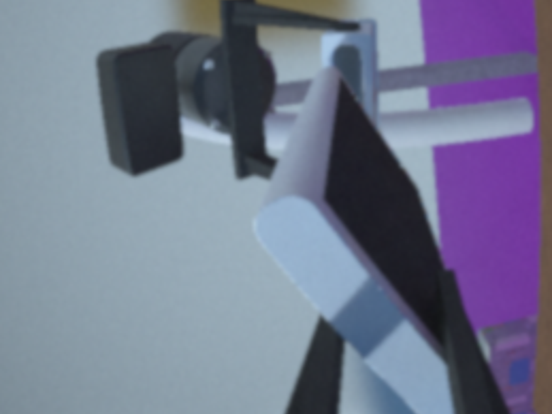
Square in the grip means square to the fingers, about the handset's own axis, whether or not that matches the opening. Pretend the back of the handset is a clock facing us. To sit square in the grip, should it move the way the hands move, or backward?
It should move the way the hands move, 32°.
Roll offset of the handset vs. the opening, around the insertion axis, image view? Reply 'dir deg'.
ccw 31
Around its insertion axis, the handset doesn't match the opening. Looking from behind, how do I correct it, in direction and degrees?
Clockwise by 31°
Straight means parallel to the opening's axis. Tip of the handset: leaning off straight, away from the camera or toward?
Away
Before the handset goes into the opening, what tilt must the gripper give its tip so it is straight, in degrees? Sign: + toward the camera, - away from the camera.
+2°
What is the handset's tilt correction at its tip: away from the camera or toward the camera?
The tip needs 2° toward the camera.
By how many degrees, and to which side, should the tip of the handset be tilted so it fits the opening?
3° to the right
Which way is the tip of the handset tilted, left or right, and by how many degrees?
Left, 3 degrees
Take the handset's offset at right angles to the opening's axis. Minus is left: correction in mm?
-8 mm
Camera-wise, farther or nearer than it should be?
Farther
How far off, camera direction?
2 mm too far from the camera.
